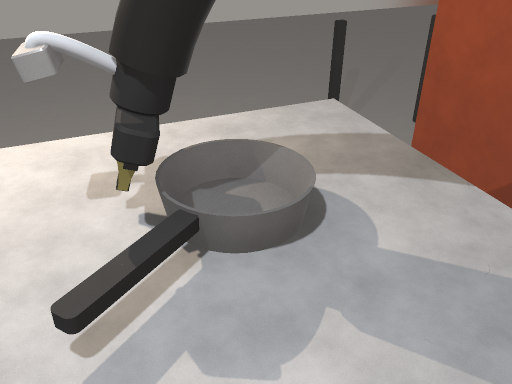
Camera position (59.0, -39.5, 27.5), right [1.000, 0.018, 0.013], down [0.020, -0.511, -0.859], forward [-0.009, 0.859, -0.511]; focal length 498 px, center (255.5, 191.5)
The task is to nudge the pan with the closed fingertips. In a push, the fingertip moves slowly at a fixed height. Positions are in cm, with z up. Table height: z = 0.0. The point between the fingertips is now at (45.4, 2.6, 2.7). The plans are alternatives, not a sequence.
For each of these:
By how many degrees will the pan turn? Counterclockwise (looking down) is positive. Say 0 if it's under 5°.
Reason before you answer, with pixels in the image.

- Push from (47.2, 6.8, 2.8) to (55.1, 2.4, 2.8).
Center of mass: (230, 203)
Path: (149, 167) to (220, 189)
Looking along the push, its line passes 0.1 cm left of the center of mass.
That leaves almost no lever to turn it.
Answer: 0

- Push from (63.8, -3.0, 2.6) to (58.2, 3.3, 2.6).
Center of mass: (230, 203)
Path: (313, 223) to (252, 186)
Looking along the push, its line passes 2.6 cm right of the center of mass.
Pushing on the right turns it counterclockwise.
Answer: 28
